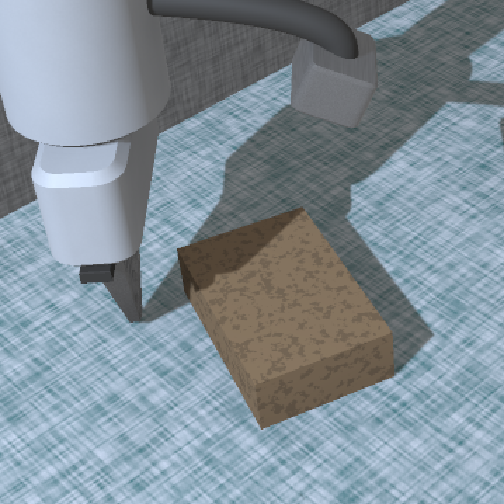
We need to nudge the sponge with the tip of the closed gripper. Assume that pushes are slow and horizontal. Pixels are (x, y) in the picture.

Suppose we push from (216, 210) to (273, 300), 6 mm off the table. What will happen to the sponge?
It slides along with almost no turn.
